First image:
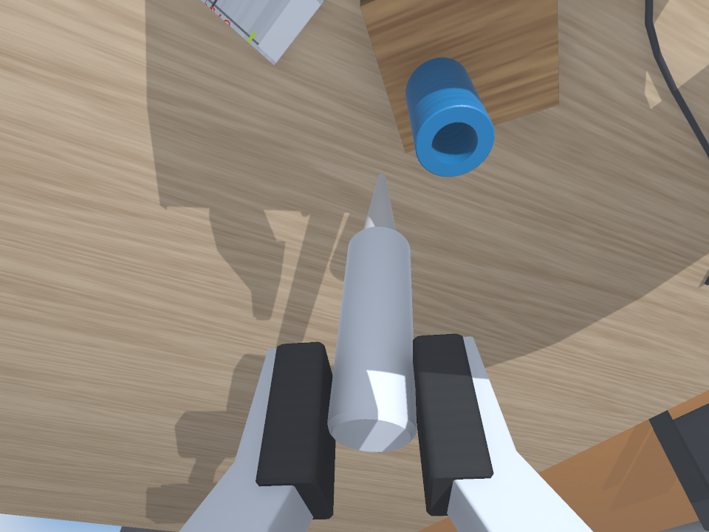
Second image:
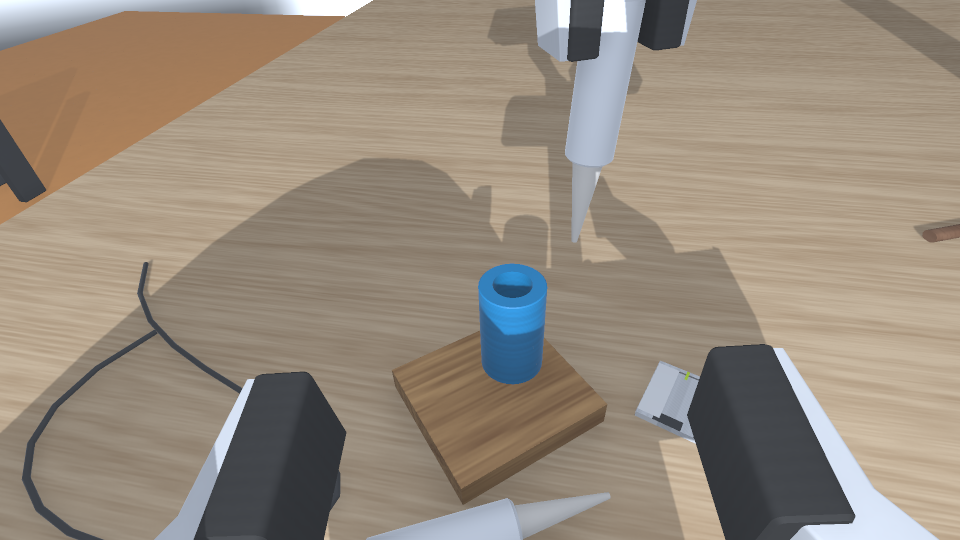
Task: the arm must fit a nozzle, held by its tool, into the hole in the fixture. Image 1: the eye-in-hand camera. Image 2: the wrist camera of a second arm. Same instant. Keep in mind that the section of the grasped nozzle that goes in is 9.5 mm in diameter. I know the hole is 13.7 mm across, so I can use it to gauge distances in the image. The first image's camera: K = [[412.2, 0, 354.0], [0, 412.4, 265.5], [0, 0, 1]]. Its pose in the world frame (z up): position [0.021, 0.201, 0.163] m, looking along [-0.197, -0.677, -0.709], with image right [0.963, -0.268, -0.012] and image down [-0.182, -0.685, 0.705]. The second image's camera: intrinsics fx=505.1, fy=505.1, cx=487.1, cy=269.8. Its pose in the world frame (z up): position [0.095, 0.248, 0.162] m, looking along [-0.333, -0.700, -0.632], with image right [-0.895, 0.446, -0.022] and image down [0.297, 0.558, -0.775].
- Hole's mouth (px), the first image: (454, 143)
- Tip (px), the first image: (381, 176)
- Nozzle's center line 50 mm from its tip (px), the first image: (376, 314)
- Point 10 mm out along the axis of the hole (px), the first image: (460, 161)
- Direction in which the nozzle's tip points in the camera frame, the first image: [0.07, -0.71, 0.70]
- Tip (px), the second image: (574, 240)
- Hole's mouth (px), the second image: (512, 284)
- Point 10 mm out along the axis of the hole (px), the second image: (512, 261)
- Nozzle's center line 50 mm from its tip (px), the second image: (599, 92)
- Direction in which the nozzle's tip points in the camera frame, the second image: [-0.03, 0.78, 0.62]
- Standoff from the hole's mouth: 12.0 mm
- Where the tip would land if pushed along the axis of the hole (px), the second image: (571, 268)
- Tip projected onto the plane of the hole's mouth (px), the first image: (380, 154)
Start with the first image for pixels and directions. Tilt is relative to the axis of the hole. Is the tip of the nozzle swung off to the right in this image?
Yes.
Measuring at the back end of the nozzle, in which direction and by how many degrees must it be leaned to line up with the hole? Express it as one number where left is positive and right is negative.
-3°
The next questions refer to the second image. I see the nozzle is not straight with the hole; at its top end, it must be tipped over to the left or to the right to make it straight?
It must be tipped to the left.
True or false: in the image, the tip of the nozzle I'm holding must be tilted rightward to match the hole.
True
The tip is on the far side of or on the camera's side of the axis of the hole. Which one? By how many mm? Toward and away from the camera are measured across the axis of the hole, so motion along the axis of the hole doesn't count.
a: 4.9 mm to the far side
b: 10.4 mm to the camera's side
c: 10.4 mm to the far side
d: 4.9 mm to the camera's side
c
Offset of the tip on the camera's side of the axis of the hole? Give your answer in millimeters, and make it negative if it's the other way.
-10.4
